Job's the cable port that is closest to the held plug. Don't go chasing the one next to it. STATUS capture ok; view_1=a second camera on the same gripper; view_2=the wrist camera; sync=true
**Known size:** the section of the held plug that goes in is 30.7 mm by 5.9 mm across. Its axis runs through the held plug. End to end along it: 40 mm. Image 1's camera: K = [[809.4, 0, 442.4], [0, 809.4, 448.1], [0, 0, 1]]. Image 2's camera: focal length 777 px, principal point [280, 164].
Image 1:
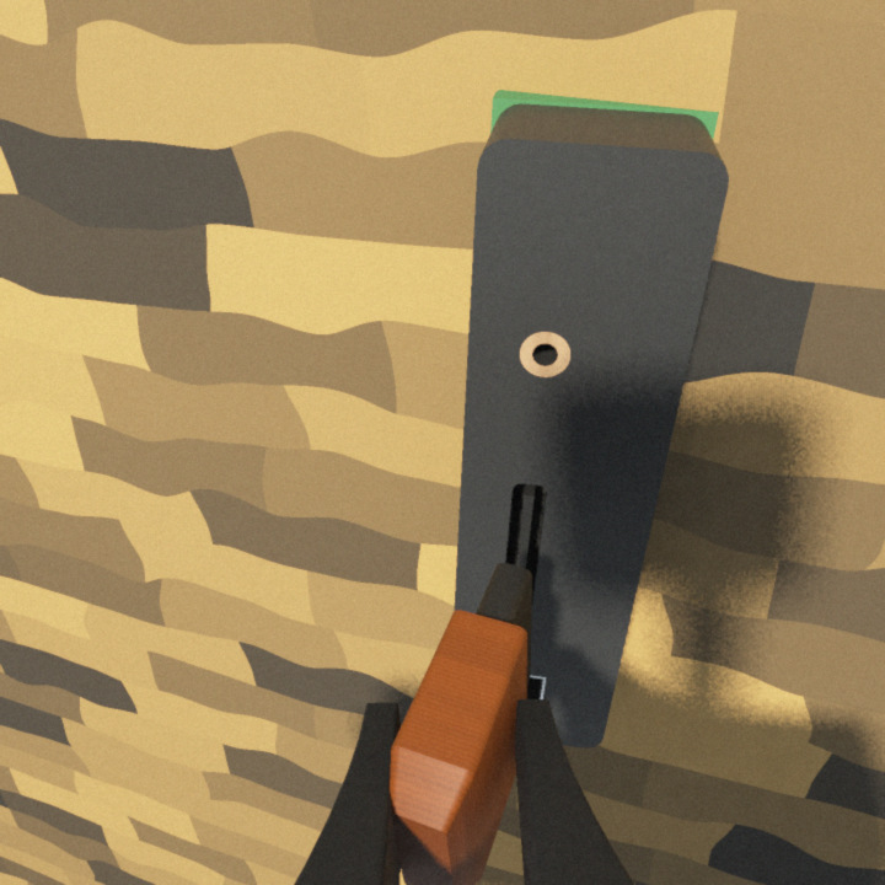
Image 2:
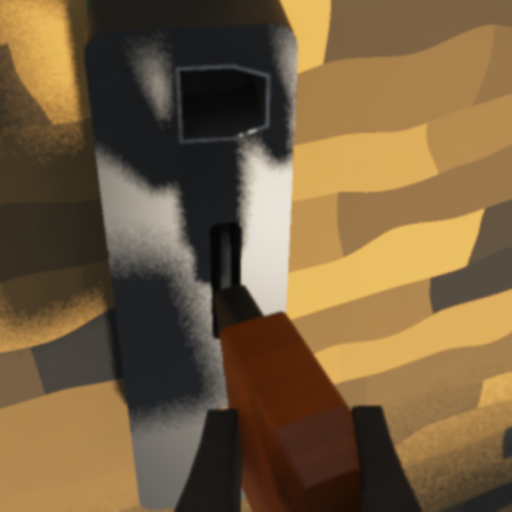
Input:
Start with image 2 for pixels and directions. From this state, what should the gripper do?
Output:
Swing the held plug's tail end 13.0° left and 7.3° away from the camera, pivoting on its leading end. Roll it 3.2° clockwise, as seen from its tail end. Then guide it straight in.

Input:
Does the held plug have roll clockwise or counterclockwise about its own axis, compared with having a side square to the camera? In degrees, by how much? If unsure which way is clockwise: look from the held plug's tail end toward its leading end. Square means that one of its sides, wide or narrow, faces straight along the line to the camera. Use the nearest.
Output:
16.5° clockwise
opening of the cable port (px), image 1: [522, 550]
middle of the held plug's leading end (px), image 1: [514, 624]
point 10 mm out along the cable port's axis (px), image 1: [518, 588]
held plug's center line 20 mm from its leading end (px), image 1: [474, 728]
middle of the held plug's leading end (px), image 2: [237, 356]
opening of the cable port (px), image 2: [226, 284]
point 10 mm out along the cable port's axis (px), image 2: [232, 320]
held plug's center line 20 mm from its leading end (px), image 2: [279, 433]
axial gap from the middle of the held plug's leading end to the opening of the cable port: 18.7 mm
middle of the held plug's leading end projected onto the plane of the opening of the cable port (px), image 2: [226, 284]
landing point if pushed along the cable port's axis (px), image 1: [522, 550]

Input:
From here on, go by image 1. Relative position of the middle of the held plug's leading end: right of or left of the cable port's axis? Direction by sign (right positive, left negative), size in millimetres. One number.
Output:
0.0

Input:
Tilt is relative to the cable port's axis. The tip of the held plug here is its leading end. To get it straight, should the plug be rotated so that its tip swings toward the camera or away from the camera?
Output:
Away from the camera

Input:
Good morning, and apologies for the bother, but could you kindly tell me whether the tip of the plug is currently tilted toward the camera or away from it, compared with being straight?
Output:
Toward
